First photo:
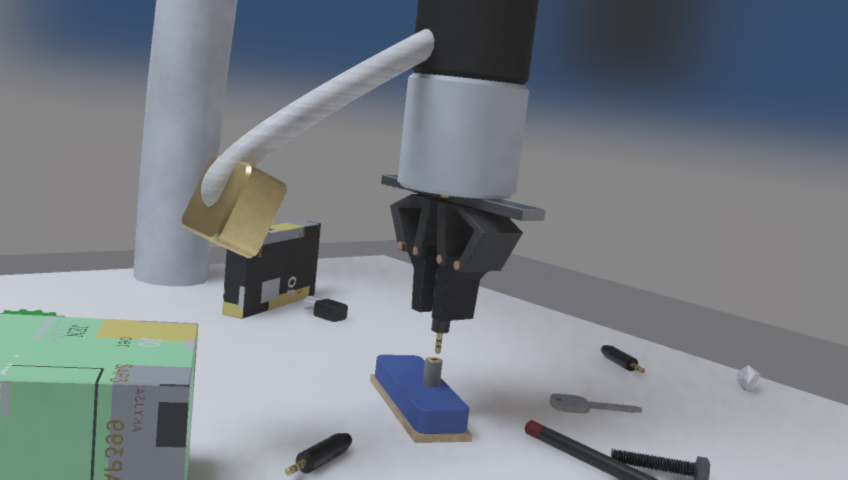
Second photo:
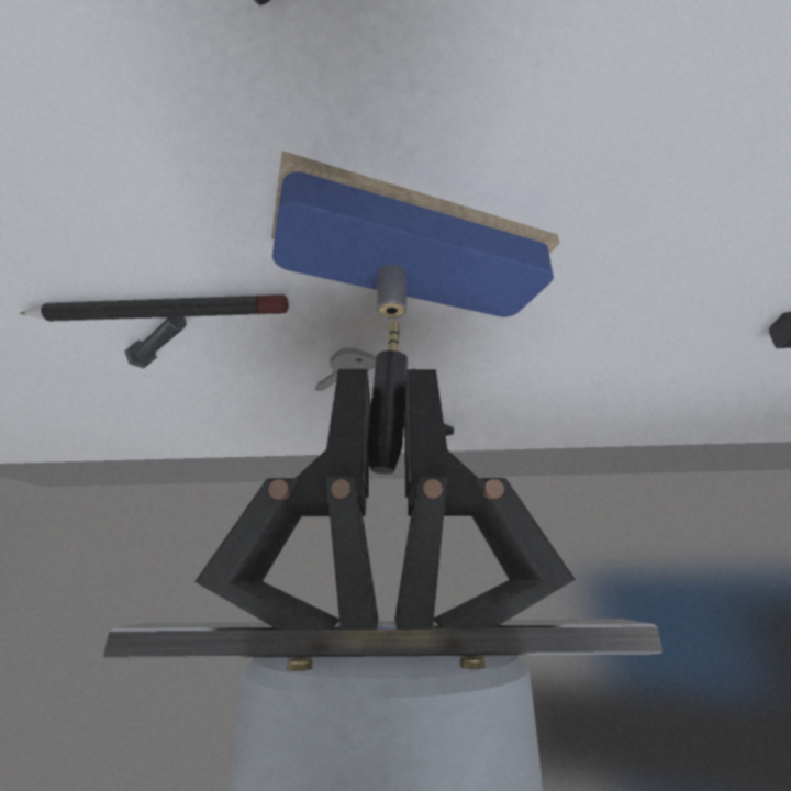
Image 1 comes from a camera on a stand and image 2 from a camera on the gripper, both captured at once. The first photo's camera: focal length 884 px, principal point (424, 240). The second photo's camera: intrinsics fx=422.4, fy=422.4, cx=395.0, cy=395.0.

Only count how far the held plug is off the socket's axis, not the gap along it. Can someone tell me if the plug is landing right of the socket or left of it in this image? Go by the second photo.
It's landing right of it.
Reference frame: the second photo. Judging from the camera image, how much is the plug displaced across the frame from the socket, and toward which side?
1.1 mm toward the right
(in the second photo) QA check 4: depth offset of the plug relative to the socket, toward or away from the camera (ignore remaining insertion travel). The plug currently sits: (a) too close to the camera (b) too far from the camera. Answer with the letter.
b
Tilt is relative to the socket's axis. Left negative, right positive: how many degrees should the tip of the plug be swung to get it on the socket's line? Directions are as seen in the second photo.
-4°
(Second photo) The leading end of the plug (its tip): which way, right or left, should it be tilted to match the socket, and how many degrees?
Left, 4°
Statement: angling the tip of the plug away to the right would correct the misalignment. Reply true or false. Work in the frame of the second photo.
false
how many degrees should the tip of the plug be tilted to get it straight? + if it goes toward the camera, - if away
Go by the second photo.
+4°
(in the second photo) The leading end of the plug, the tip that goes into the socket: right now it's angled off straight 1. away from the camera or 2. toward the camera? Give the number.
1
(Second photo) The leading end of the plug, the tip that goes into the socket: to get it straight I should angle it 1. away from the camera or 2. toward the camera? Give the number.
2
